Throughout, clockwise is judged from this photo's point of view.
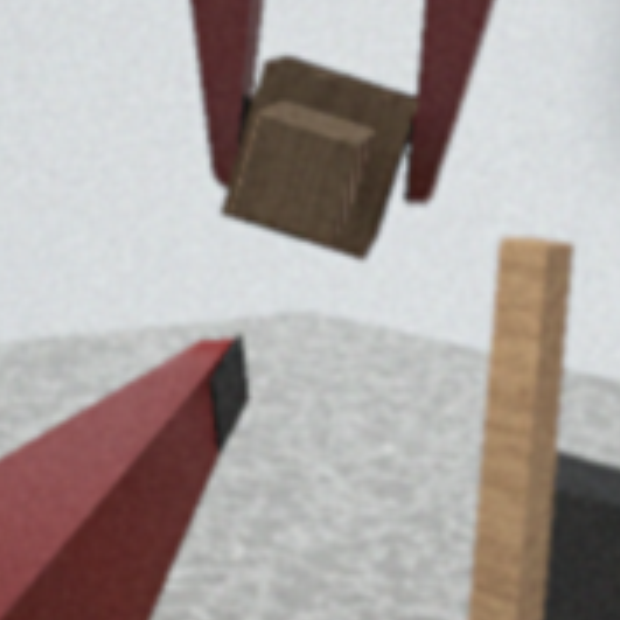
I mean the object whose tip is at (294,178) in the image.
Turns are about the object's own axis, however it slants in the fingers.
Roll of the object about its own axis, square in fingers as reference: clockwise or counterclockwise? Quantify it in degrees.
13° clockwise

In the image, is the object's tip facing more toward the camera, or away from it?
Toward

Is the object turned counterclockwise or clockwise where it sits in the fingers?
Clockwise
